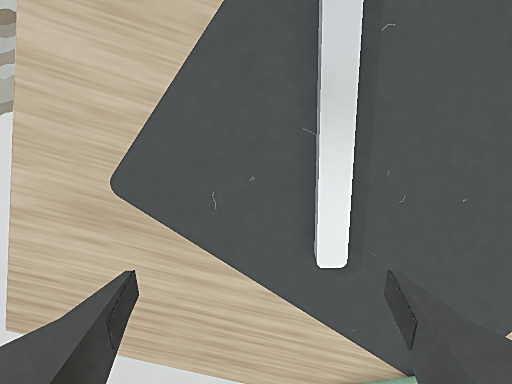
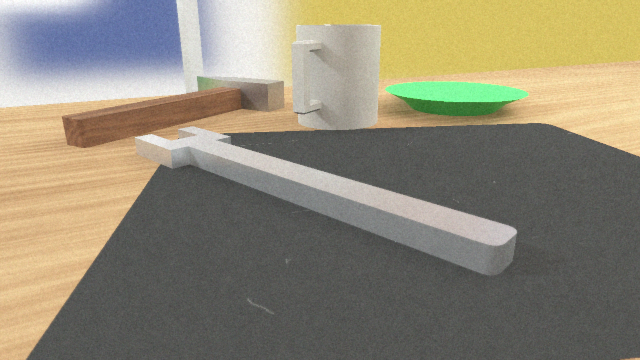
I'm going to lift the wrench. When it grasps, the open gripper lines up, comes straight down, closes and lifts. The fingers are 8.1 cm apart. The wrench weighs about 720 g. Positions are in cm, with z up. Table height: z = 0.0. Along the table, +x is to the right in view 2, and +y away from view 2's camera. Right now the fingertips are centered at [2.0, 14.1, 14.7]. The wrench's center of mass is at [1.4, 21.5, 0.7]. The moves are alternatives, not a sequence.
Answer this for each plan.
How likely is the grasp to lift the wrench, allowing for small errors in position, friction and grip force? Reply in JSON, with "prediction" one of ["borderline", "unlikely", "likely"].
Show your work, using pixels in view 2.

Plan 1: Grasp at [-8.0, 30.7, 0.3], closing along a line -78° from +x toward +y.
Open fingertips: [170, 130] and [159, 155]
Their height above the table: 0.3 cm
Way in: a finger hits the wrench at [150, 142].
Answer: {"prediction": "unlikely"}

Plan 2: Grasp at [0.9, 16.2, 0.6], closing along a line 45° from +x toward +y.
Open fingertips: [172, 233] and [305, 187]
Their height above the table: 0.6 cm
Way in: a finger hits the wrench at [299, 174].
Answer: {"prediction": "unlikely"}
